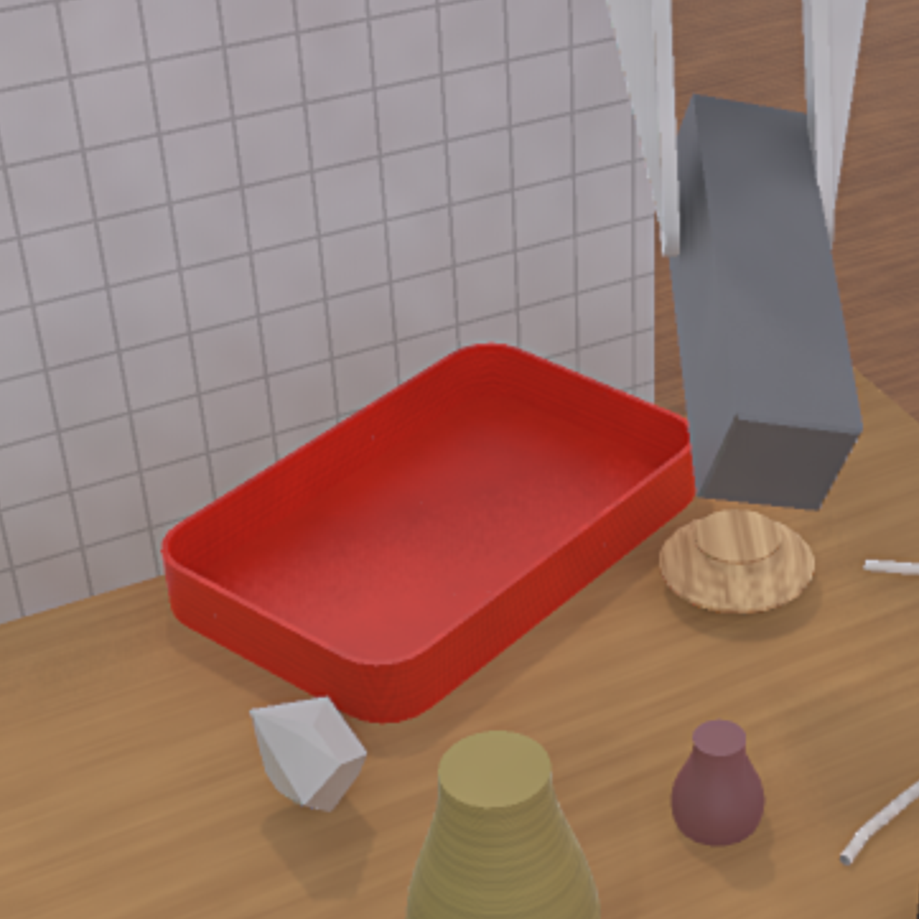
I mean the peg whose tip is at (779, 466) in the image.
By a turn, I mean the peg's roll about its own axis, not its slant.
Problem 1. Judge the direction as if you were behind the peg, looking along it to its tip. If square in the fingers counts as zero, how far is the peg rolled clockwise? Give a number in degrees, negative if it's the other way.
-14
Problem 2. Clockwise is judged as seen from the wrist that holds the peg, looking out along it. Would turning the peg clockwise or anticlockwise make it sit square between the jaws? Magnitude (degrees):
14 degrees clockwise
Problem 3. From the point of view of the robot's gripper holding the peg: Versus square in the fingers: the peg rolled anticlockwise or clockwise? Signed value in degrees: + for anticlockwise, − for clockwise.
14
